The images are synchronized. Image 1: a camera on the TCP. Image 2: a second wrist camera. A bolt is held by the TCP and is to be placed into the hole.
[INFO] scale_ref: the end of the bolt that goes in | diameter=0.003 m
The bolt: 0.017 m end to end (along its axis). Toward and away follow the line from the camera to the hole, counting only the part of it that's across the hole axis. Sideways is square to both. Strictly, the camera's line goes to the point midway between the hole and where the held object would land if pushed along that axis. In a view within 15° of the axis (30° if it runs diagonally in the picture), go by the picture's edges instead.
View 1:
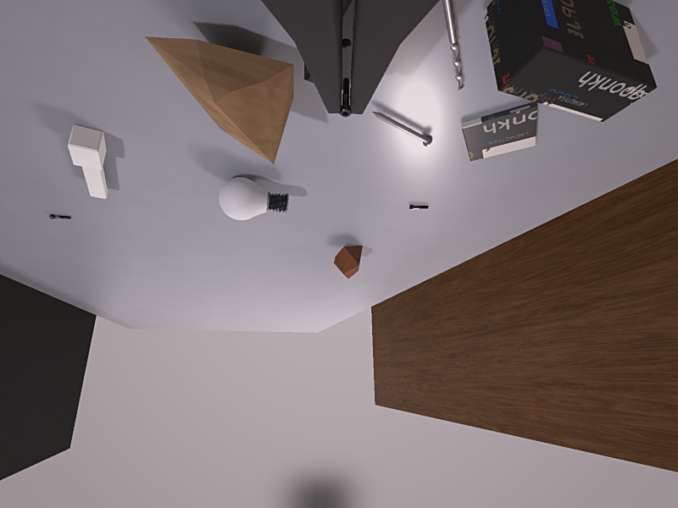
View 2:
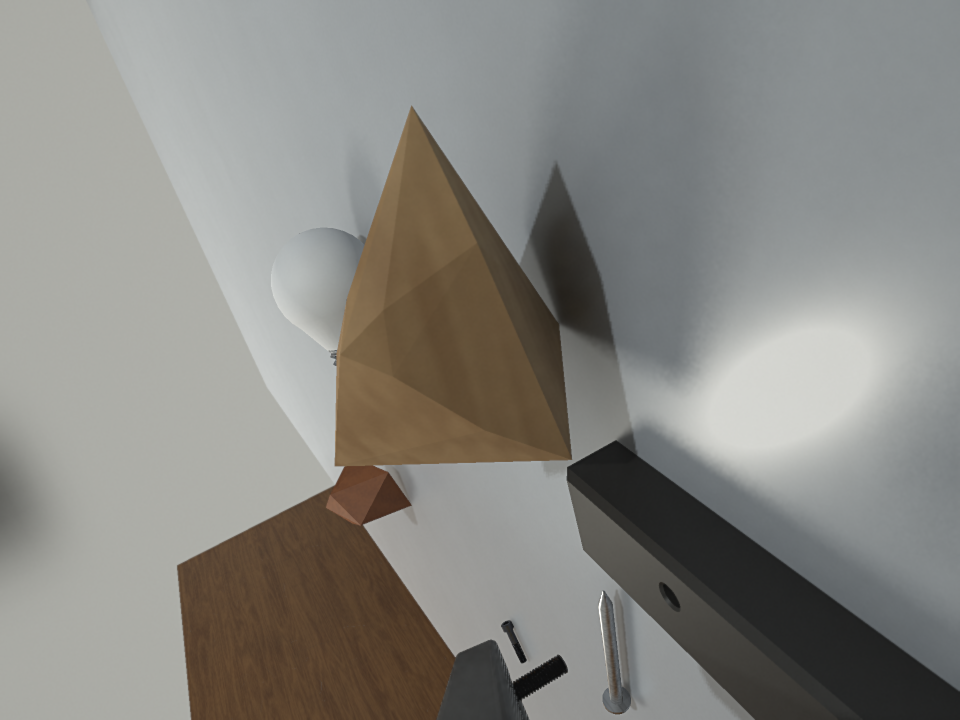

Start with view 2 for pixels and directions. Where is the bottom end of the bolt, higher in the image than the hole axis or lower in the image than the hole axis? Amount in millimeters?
higher, 0.3 mm
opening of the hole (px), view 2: [669, 597]
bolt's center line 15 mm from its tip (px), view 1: [345, 108]
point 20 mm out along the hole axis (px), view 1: [346, 79]
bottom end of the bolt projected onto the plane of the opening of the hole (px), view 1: [345, 44]
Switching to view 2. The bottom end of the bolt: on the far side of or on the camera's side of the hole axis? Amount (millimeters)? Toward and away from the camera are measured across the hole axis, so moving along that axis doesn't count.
far side, 0.6 mm
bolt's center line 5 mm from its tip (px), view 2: [534, 680]
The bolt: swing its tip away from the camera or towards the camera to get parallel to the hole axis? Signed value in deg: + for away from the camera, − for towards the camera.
-2
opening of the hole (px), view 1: [345, 43]
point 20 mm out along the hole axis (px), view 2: [563, 665]
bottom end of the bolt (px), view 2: [563, 663]
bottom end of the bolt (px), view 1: [346, 80]
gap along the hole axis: 19.8 mm
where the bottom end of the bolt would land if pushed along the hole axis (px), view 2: [667, 596]
